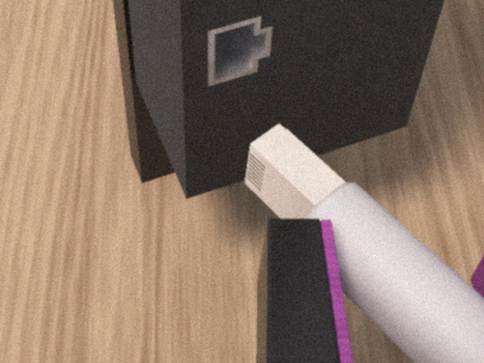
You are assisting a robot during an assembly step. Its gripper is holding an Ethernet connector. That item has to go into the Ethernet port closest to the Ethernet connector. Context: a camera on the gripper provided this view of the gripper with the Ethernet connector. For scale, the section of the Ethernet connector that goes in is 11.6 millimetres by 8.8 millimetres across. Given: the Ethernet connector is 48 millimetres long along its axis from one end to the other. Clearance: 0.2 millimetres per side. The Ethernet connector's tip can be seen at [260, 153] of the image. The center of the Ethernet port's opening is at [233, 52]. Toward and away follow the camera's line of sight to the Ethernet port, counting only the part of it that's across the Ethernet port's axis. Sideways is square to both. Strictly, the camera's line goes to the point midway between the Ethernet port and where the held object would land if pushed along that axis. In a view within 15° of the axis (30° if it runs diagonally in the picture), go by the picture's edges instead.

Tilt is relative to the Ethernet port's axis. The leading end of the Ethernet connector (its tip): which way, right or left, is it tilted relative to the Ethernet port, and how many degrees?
Left, 18°

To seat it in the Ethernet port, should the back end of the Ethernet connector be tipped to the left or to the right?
left

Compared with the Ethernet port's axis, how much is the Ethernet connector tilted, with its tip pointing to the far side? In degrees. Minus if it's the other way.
-8

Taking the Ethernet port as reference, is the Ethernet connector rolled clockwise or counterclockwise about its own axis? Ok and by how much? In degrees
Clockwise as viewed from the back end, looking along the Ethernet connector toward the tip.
Clockwise, 2°

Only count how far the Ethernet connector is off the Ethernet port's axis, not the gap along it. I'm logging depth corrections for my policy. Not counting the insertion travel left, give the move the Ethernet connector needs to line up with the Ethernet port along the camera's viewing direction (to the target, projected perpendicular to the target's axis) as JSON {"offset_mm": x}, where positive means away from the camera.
{"offset_mm": -12.5}

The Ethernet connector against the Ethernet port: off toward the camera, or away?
away

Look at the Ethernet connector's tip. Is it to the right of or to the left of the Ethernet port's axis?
Left

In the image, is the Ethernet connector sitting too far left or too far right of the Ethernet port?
Left
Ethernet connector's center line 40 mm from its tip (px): [450, 332]
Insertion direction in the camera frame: [-0.33, -0.70, 0.63]
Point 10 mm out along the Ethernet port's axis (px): [258, 96]
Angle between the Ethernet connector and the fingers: 39°
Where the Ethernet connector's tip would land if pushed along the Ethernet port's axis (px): [233, 99]
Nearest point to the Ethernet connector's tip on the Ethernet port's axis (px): [263, 107]
